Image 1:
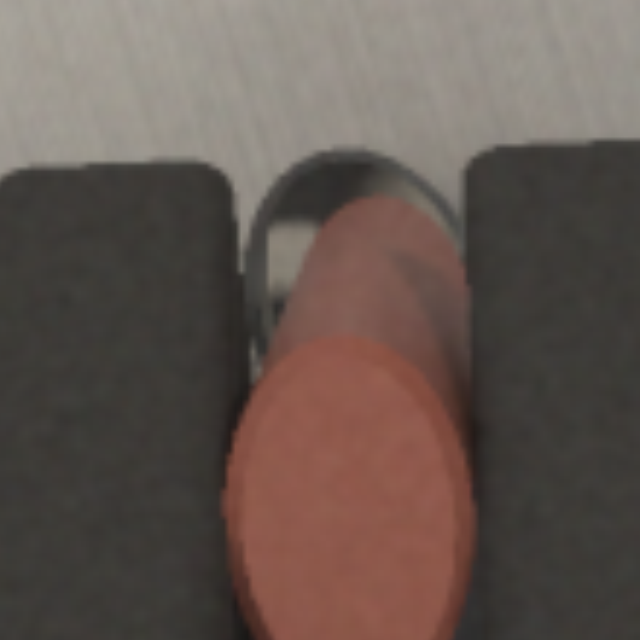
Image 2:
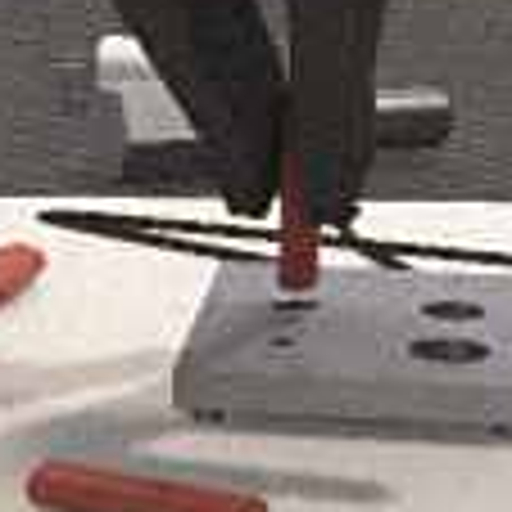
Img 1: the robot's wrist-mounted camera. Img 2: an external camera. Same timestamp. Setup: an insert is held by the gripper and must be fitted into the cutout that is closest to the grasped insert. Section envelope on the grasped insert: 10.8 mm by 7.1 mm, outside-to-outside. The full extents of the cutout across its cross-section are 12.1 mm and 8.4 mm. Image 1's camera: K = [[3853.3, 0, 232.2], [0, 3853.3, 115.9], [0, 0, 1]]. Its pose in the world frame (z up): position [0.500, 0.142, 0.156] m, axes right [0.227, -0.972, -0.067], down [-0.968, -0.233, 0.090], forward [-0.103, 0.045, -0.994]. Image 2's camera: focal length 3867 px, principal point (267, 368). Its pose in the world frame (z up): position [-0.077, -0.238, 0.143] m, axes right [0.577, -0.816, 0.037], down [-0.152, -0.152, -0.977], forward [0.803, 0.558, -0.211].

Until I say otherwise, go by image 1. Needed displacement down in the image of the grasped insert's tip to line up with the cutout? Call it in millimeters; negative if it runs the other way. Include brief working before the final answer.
Tip at (384, 336), cutout at (371, 314)
Gap along the axis ≈ 3.2 mm
Pushed straight in, it lands at (386, 324)
Its miss has a component of 9.6 px down in the image
Scale that way ≈ 25.77 px/mm
Offset = 9.6 / 25.77 = 0.4 mm
Answer: -0.4

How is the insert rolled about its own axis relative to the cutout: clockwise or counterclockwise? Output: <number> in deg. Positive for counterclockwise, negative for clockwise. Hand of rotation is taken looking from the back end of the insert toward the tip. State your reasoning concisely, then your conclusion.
Across its tip, its midline runs from (305, 340) to (464, 333)
Matched to the cutout, that would run from (309, 360) to (460, 312)
So it's rolled about 15° clockwise
Answer: -15
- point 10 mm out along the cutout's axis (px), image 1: (362, 354)
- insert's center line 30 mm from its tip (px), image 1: (356, 484)
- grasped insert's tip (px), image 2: (297, 286)
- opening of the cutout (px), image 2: (294, 303)
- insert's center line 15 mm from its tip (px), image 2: (301, 203)
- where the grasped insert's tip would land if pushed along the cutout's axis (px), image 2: (297, 303)
